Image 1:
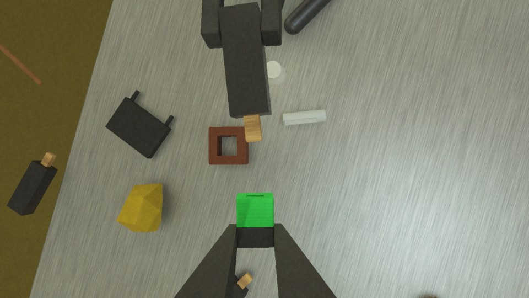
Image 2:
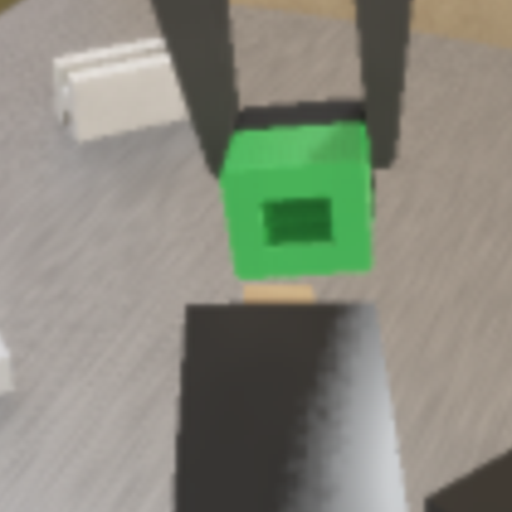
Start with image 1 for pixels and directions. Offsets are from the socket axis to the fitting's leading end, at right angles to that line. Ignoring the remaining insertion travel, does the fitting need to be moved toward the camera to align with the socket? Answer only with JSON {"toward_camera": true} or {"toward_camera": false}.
{"toward_camera": false}

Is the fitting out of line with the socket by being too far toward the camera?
Yes

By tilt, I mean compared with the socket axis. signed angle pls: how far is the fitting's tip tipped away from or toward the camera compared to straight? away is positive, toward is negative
-2°

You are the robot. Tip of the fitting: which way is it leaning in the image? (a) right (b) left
a
